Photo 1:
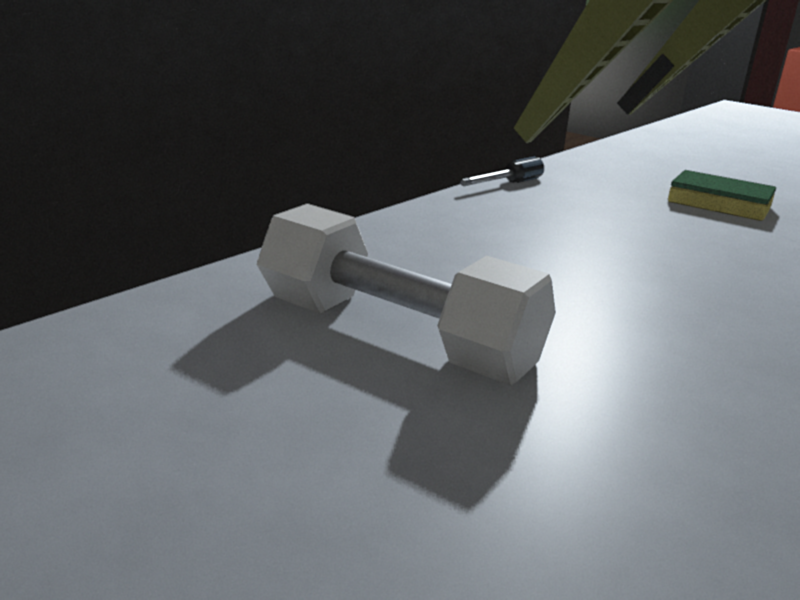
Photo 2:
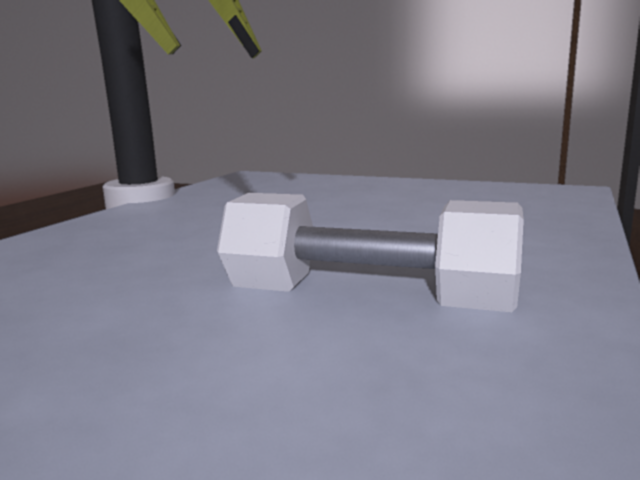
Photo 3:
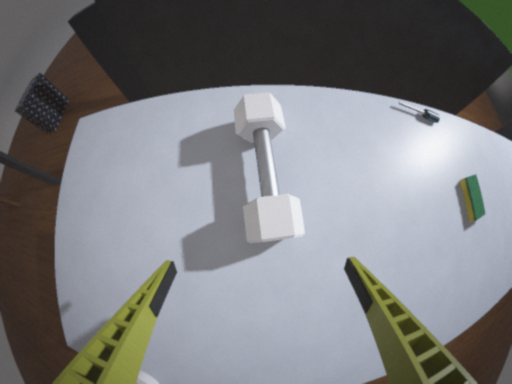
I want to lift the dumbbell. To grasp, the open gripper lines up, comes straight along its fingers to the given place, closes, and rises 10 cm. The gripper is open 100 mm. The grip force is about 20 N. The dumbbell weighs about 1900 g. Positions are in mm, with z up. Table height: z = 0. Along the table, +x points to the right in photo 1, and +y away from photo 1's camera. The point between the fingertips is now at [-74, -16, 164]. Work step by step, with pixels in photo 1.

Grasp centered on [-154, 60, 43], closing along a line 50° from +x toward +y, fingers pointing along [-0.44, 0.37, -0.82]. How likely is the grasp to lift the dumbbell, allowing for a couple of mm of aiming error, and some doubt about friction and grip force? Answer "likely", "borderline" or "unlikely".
Open fingertips: [352, 296] and [449, 255]
Their height above the table: 43 mm
Way in: clear.
The fingers overlap it by 4 mm from their tips.
They meet a corner or a slope.
That's too steep for friction to hold.
Answer: unlikely
